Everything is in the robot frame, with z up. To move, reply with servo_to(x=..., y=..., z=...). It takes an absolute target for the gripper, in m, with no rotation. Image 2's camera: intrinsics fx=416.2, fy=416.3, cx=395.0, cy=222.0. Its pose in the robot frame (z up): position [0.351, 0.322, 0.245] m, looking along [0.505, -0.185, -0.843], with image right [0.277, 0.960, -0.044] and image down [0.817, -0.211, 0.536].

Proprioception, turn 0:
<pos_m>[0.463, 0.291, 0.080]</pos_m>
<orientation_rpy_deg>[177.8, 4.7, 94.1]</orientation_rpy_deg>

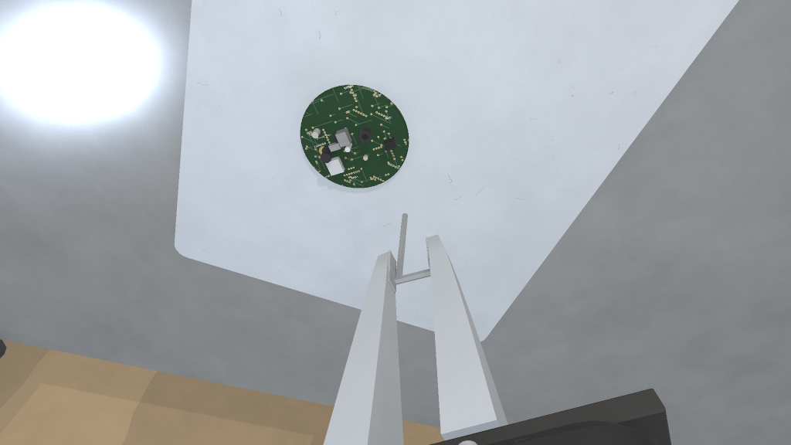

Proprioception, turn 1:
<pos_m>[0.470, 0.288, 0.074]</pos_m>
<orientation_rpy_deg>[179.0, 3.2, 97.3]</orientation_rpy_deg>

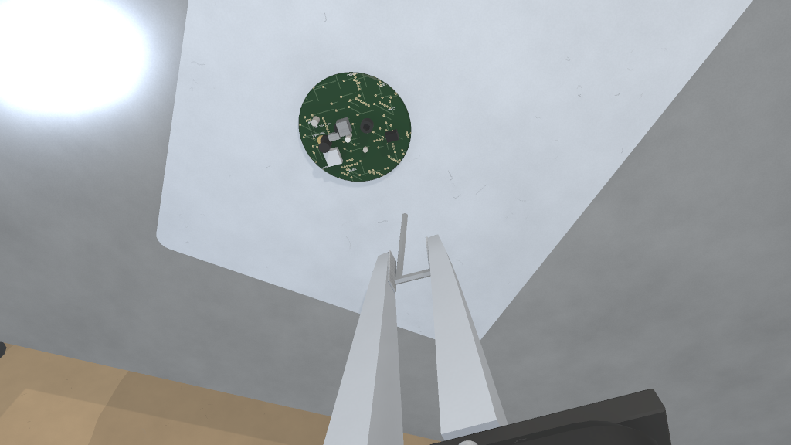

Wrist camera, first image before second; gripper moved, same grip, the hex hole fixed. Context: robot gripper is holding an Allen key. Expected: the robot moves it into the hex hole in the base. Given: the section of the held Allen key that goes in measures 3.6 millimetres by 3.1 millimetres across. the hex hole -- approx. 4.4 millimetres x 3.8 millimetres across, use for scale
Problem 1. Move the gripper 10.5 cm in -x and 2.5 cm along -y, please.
servo_to(x=0.365, y=0.263, z=0.074)
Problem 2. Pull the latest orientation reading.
[179.0, 3.2, 97.3]
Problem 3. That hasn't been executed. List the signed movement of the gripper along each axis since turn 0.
[0.007, -0.003, -0.006]
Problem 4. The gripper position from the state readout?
[0.470, 0.288, 0.074]
